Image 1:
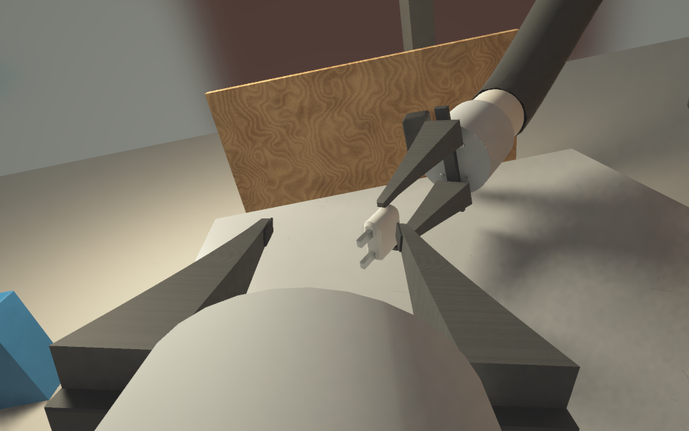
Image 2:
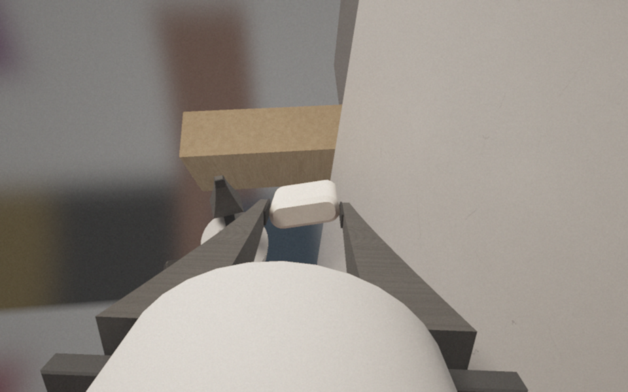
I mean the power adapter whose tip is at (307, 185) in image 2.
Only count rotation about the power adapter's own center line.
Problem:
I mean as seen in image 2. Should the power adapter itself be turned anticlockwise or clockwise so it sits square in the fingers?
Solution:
Clockwise
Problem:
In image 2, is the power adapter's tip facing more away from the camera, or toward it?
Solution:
Away
